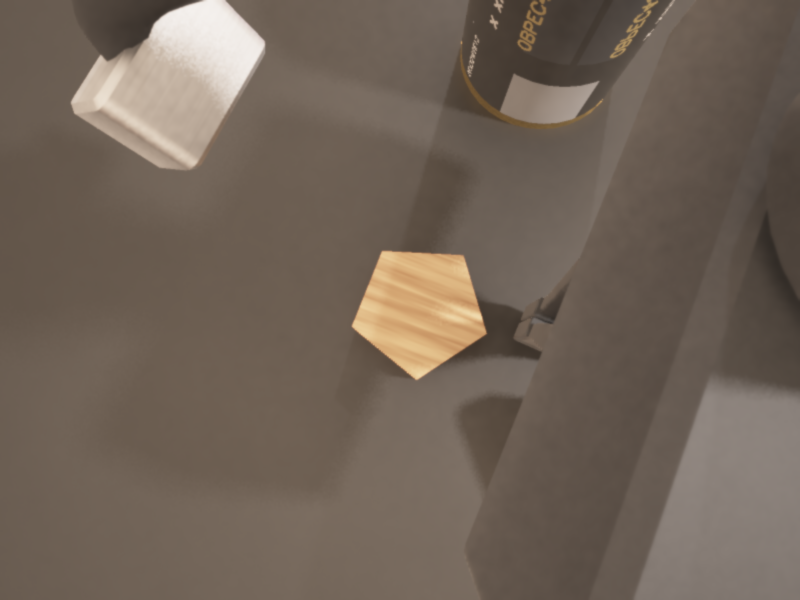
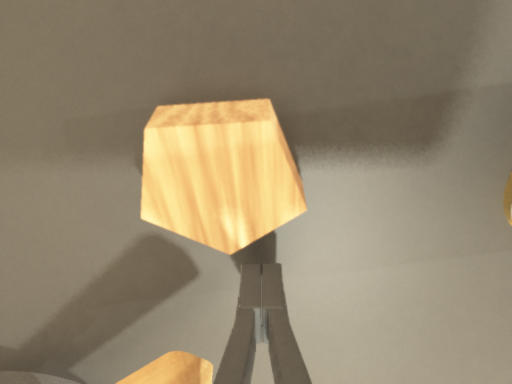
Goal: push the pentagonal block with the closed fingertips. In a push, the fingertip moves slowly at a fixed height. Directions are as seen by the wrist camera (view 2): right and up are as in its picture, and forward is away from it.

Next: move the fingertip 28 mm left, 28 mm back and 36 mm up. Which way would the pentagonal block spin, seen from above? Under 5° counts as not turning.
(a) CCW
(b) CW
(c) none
b
